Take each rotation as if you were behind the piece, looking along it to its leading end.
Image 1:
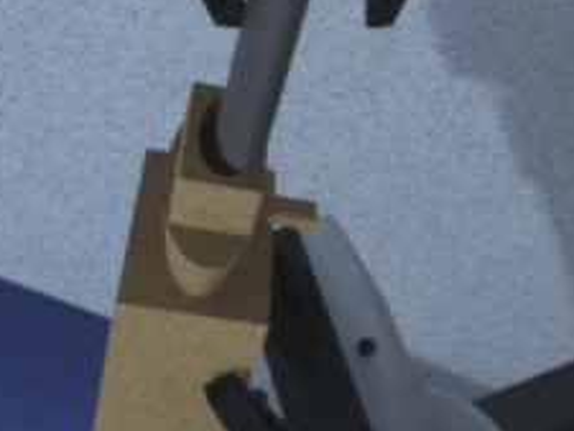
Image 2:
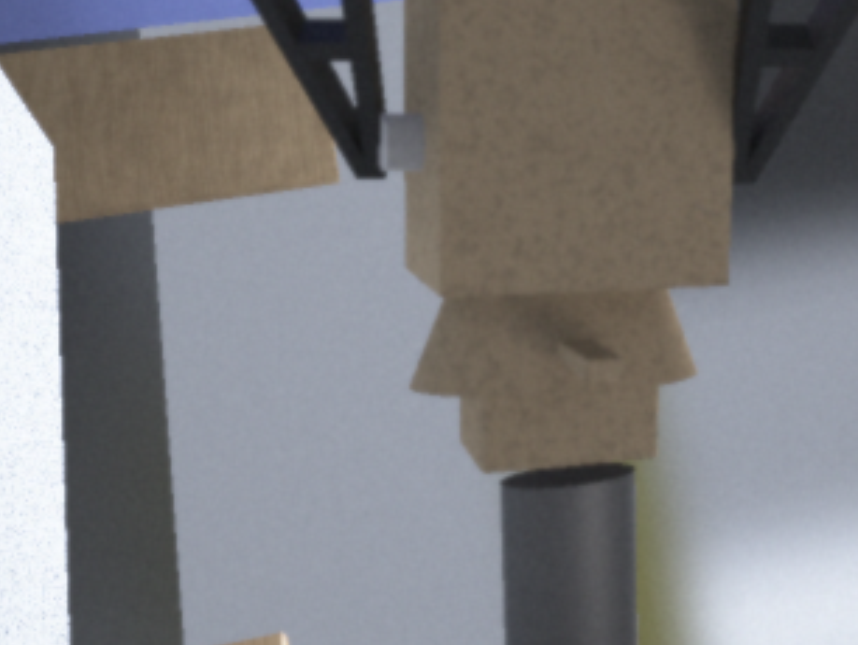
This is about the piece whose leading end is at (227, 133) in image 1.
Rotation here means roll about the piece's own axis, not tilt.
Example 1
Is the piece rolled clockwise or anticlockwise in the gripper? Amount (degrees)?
18° anticlockwise
